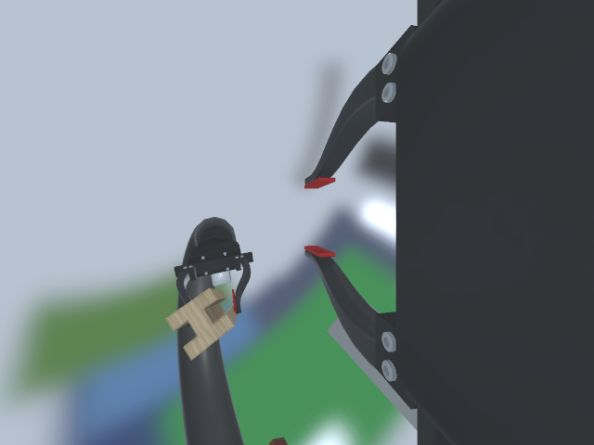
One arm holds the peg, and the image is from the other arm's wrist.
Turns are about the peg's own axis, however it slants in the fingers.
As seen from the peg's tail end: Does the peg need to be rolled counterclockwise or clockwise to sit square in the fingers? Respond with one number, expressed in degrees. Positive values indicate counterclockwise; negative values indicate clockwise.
24

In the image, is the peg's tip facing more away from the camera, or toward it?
toward
